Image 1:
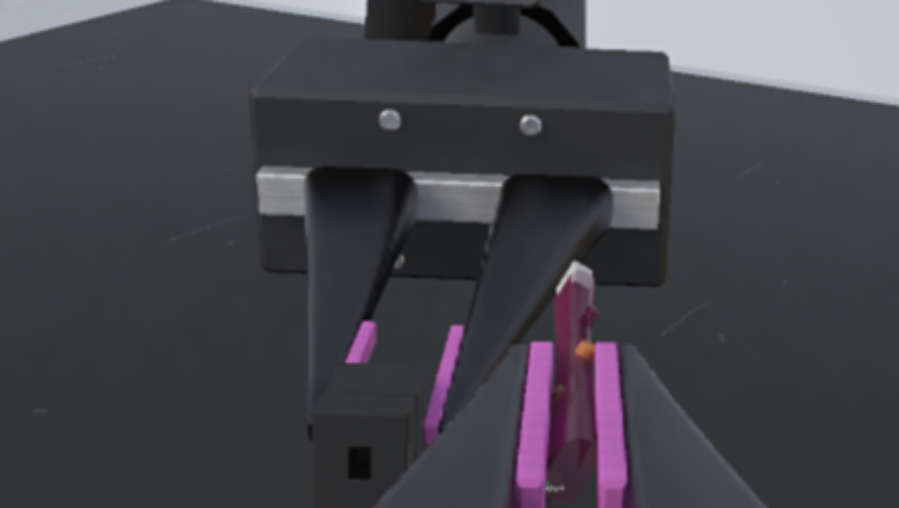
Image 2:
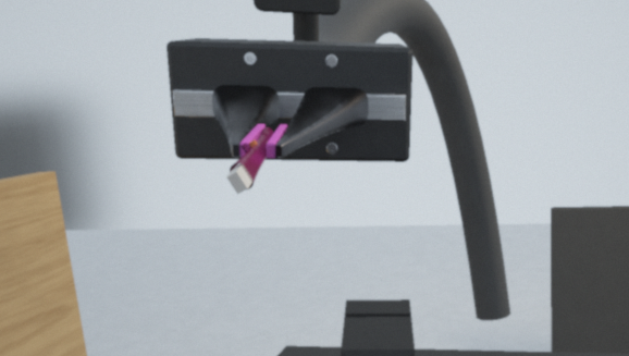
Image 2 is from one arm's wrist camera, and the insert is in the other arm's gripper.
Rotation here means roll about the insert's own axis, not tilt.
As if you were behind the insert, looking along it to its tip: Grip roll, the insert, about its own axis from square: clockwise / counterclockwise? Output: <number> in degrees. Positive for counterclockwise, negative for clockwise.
-30.1

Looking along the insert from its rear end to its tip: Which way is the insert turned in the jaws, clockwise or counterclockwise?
clockwise

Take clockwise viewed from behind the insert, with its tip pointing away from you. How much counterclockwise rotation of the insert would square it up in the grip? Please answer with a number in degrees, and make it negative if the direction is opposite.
30.1

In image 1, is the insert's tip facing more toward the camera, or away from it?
away

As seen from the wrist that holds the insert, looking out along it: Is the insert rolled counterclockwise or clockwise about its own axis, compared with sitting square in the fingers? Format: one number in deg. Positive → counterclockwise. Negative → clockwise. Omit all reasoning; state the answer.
-30.1
